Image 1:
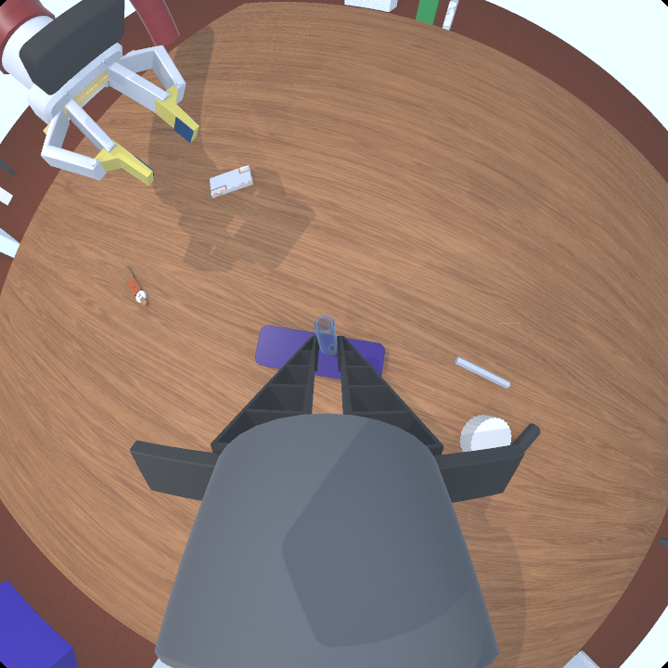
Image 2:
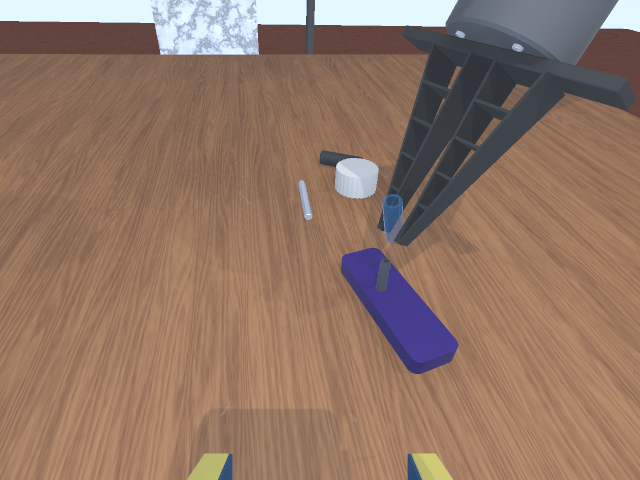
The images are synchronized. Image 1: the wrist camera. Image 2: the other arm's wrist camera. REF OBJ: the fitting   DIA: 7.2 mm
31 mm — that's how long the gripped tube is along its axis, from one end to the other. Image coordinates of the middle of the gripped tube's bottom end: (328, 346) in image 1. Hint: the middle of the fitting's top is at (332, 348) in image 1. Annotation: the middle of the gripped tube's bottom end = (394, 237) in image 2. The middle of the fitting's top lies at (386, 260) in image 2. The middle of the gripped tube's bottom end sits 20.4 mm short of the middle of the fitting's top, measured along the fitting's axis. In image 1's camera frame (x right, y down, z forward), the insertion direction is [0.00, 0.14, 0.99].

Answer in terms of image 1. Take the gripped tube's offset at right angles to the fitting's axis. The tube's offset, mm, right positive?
-2.3 mm
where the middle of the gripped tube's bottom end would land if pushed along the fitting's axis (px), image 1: (329, 349)
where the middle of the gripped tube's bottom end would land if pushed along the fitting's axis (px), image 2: (389, 262)
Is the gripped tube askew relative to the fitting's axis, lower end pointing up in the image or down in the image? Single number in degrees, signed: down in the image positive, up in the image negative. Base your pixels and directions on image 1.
17
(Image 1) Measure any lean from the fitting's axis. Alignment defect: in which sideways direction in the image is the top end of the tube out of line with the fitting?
Left
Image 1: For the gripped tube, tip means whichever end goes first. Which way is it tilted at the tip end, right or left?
right
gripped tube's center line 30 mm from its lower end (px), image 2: (392, 202)
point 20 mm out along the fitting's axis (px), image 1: (332, 345)
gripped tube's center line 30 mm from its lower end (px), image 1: (324, 324)
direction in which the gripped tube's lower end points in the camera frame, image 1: [0.06, 0.42, 0.91]
